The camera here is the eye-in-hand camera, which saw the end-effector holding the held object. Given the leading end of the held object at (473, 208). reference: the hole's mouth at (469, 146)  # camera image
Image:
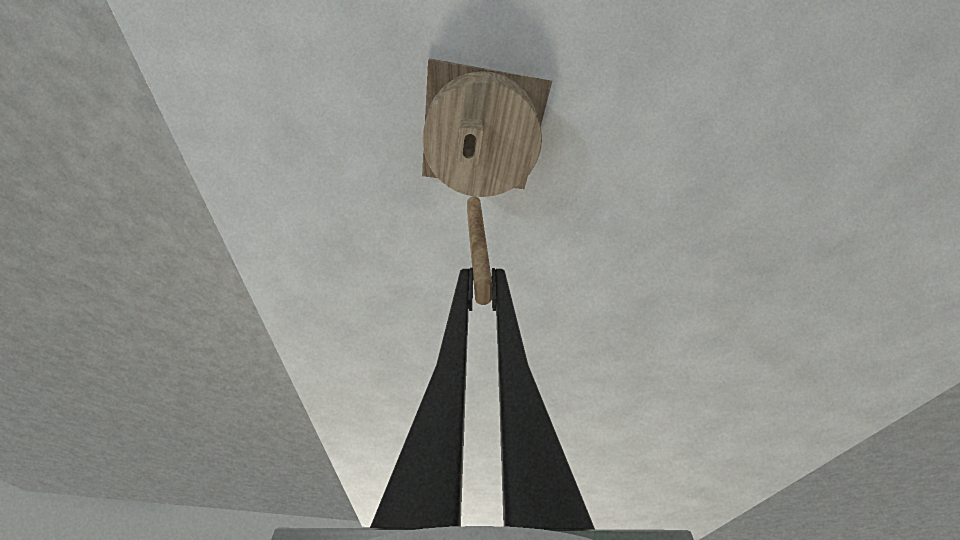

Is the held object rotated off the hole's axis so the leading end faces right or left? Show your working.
Leading end at (473, 208)
50 mm back along its center line: (480, 268)
If it were straight, that would be at (473, 266)
The difference has a component of 7.5 px right
At about 2.12 px/mm, that's 7.5 / 2.12 = 3.5 mm
Its back end leans asin(3.5 / 50) = 4° that way, so its leading end points left
Final answer: left
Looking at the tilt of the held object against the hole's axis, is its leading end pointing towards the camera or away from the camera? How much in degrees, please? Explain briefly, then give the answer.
If it were straight, the held object would be seen about 33° from end-on
It's seen about 35° from end-on
Its back end leans 35 - 33 = 2° away from the camera, so its leading end points towards the camera
Final answer: 2° towards
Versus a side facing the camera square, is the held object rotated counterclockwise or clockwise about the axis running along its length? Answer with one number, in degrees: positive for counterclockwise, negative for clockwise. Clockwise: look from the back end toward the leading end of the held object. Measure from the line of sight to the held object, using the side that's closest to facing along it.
-5
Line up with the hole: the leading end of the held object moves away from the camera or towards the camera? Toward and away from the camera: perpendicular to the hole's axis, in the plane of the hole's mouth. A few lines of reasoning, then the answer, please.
Leading end at (473, 208), hole at (469, 146)
Gap along the axis ≈ 71.6 mm
Pushed straight in, it lands at (473, 152)
Its miss has a component of 6.1 px away from the camera
Scale that way ≈ 1.35 px/mm
Offset = 6.1 / 1.35 = 4.5 mm
Final answer: towards
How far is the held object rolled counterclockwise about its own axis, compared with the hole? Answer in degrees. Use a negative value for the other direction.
9
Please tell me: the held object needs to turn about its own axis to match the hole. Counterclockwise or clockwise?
clockwise
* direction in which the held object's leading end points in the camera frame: [-0.08, -0.69, 0.72]
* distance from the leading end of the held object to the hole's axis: 5.5 mm
